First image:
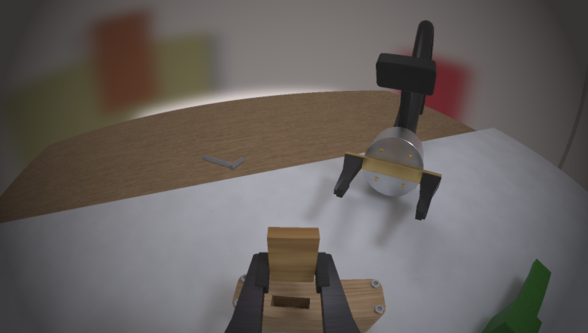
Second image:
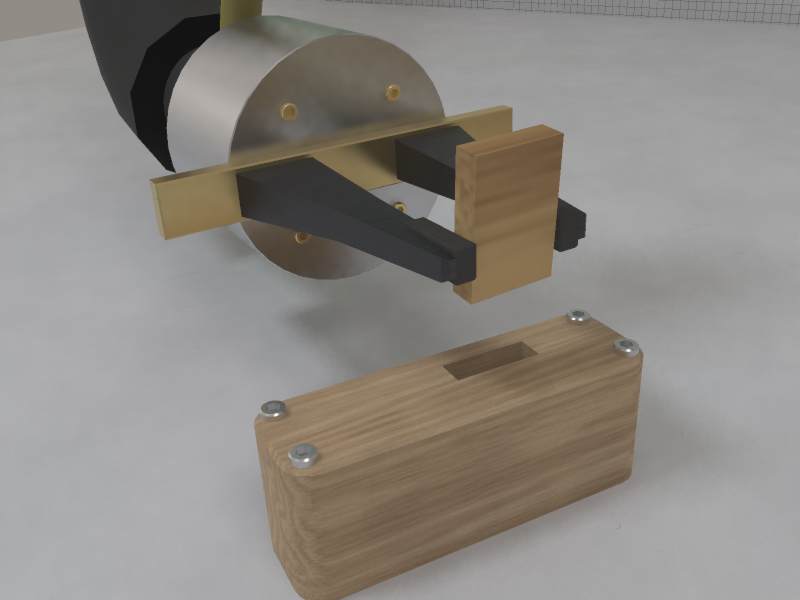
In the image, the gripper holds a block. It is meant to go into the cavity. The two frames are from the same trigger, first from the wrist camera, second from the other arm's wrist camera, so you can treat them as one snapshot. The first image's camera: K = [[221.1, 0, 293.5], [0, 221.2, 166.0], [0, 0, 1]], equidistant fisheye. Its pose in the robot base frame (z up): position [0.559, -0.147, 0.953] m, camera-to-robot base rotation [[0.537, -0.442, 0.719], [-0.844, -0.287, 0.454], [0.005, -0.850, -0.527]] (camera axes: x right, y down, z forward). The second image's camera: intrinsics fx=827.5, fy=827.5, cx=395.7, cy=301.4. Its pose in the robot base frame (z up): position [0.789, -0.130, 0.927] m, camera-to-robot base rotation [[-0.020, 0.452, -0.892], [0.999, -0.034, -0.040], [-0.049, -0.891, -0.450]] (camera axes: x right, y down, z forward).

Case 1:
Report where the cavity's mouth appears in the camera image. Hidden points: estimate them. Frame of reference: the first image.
[290, 302]
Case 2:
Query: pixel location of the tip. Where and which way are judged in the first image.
[292, 277]
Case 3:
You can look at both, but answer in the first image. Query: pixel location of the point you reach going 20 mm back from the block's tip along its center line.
[292, 254]
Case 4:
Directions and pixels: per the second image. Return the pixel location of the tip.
[502, 283]
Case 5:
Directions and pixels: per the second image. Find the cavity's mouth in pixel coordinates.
[491, 359]
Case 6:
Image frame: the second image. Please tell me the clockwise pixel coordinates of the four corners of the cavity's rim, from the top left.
[441, 365], [521, 341], [539, 354], [457, 380]
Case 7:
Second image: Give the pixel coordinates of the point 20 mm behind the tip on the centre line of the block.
[507, 206]
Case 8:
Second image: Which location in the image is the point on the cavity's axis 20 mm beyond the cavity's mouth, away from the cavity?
[491, 289]
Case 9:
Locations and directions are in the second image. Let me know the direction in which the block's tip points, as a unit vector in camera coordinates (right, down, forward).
[0.02, 0.85, 0.52]
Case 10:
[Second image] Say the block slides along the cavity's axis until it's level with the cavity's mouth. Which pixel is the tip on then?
[501, 370]
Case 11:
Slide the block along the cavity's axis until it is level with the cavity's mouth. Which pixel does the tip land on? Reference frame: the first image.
[292, 294]
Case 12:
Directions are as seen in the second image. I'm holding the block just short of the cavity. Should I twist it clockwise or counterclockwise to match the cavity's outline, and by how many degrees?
Clockwise, 5 degrees.
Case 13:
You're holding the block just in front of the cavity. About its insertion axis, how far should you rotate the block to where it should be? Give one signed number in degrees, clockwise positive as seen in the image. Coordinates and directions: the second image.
+5°
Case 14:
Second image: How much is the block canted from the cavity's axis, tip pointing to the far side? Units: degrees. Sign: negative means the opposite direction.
5
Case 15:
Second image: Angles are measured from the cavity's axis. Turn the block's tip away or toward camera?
toward
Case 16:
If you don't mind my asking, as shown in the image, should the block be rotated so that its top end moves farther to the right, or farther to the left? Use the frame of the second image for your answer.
Its top end should move 2° farther to the left.
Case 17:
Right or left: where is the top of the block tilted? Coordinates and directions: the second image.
right
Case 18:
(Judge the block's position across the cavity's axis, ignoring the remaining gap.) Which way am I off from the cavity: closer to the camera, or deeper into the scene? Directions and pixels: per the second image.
Closer to the camera.
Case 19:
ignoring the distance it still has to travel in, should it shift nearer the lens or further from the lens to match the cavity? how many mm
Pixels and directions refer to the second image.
further from the lens, 5.1 mm
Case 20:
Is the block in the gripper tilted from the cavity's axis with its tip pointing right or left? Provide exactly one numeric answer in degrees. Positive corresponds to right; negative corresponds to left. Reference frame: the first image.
-1
